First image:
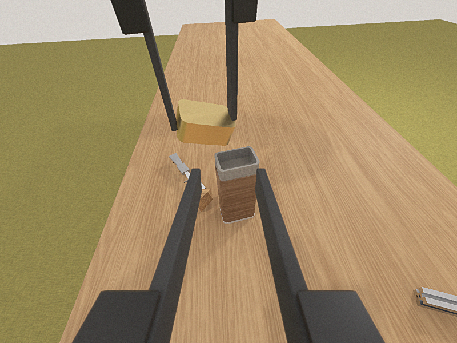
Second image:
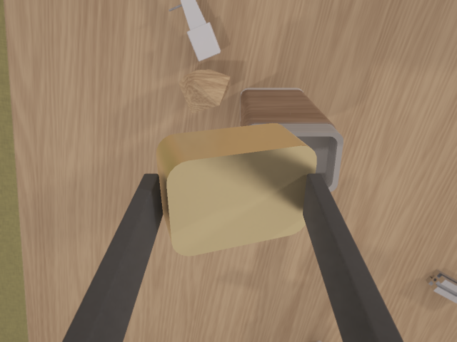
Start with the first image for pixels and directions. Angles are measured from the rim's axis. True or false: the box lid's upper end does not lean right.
false
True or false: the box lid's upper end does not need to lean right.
true
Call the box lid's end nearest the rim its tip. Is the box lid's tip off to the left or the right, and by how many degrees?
The left, 19°
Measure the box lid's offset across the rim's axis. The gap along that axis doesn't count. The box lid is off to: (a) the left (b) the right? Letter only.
a
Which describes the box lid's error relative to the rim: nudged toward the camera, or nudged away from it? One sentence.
It's nudged away from the camera.
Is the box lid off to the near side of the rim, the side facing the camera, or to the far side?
far
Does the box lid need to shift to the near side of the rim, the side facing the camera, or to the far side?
near
